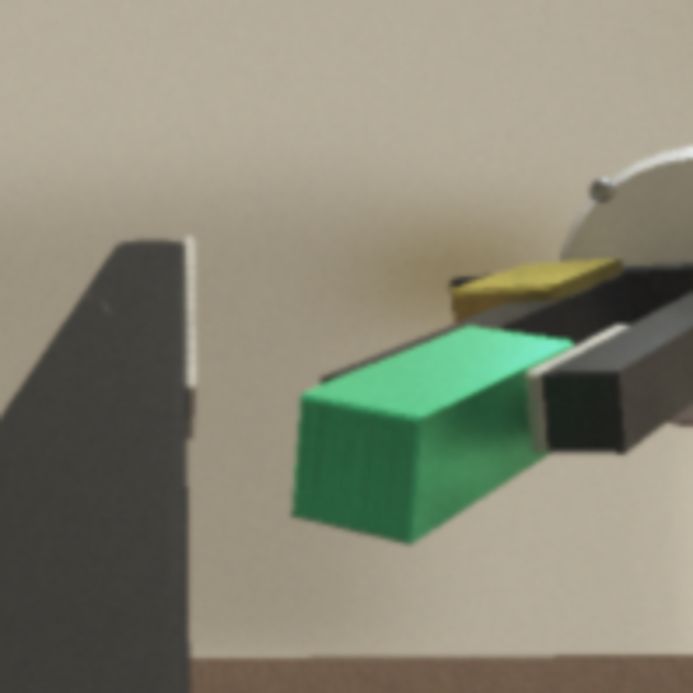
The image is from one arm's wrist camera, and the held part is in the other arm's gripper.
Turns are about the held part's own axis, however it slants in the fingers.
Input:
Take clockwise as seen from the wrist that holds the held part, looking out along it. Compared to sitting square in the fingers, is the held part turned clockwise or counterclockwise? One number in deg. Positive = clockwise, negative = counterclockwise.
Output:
-11
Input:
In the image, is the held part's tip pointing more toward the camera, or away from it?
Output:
Toward
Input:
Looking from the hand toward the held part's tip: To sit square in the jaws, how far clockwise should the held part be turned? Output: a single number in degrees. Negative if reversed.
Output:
11
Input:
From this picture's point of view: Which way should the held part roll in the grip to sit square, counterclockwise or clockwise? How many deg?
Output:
Counterclockwise, 11 degrees
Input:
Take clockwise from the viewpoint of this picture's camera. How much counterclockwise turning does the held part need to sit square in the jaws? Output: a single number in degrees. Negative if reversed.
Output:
11
